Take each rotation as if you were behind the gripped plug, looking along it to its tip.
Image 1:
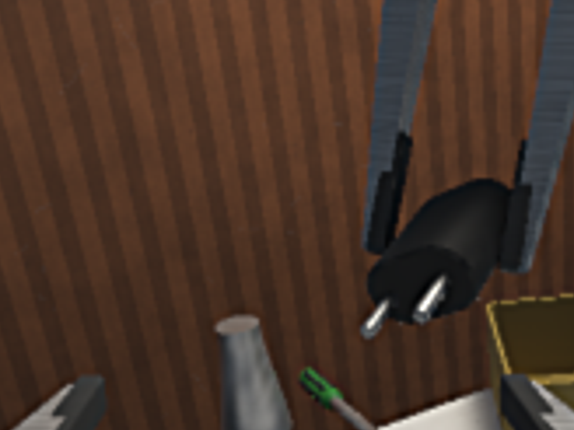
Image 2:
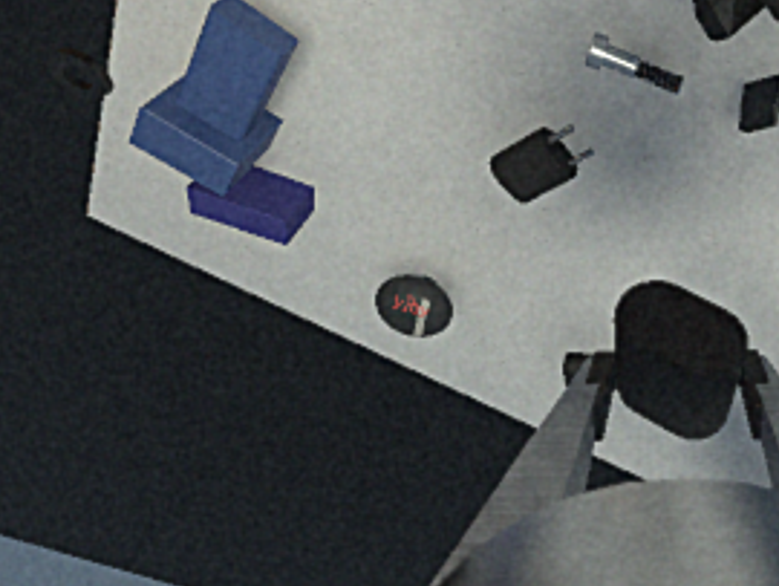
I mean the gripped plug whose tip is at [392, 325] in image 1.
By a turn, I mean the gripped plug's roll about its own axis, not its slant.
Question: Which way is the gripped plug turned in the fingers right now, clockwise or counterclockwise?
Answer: clockwise
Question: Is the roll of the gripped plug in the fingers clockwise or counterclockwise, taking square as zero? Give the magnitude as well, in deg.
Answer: clockwise, 30°
